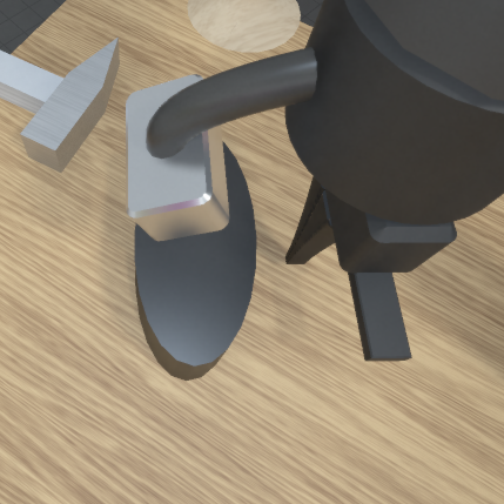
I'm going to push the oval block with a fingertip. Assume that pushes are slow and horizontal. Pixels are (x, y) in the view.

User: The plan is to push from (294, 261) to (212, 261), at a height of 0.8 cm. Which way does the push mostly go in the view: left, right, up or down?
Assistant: left

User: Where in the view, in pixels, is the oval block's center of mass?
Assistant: (191, 250)

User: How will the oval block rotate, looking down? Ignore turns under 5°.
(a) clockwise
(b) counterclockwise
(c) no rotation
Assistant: c
